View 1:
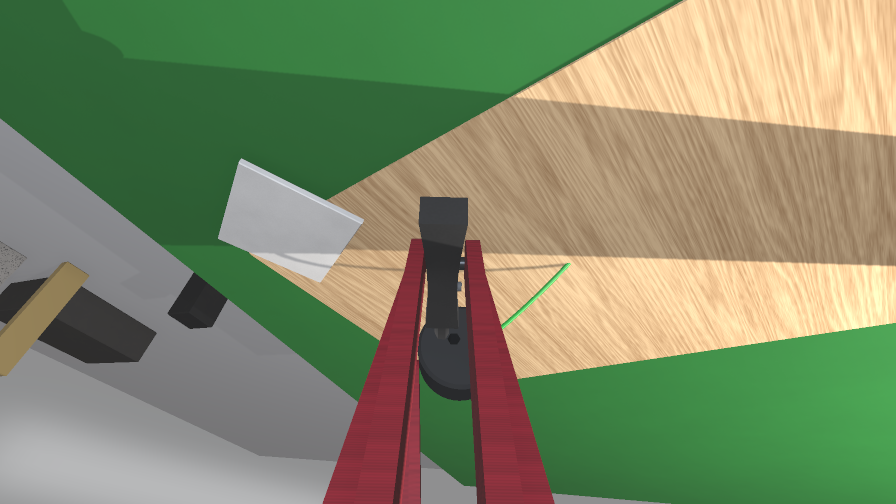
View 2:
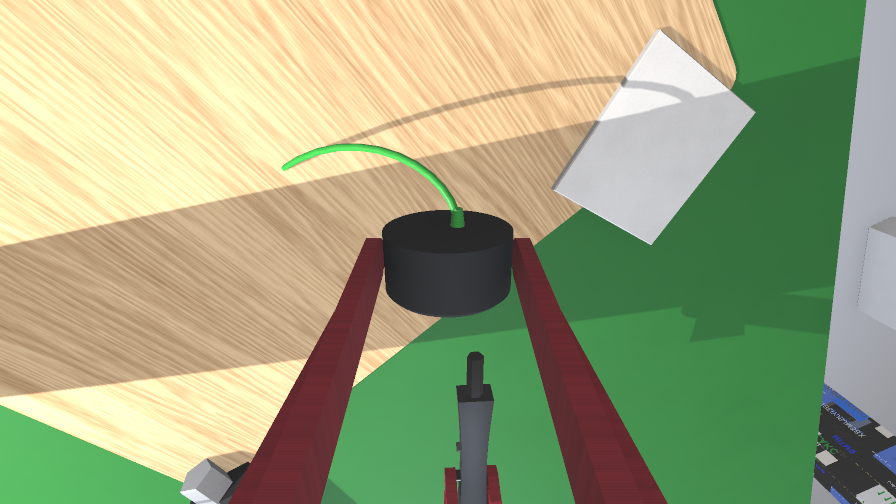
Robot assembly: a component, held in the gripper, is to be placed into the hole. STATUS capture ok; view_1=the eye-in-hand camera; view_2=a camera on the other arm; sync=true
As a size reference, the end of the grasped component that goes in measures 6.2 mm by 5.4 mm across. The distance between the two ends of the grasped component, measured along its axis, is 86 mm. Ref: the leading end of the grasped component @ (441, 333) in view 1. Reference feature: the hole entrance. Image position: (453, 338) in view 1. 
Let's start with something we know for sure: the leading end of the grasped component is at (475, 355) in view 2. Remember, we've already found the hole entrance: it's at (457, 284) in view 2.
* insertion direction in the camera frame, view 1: [-0.02, 0.55, 0.83]
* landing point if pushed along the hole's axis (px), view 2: (476, 293)

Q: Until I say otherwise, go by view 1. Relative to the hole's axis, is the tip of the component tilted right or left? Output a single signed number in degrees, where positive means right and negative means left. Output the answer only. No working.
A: 0
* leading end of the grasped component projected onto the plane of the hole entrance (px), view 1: (441, 354)
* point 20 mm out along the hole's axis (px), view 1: (455, 322)
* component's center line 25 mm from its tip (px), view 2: (474, 410)
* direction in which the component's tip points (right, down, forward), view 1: [-0.02, 0.55, 0.83]
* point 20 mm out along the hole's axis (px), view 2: (457, 332)
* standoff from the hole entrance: 25 mm

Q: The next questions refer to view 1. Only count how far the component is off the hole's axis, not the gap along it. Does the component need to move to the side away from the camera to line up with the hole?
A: Yes

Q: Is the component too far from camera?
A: No

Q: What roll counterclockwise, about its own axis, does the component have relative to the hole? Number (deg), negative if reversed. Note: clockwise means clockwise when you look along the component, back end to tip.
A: 0
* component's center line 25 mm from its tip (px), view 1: (442, 308)
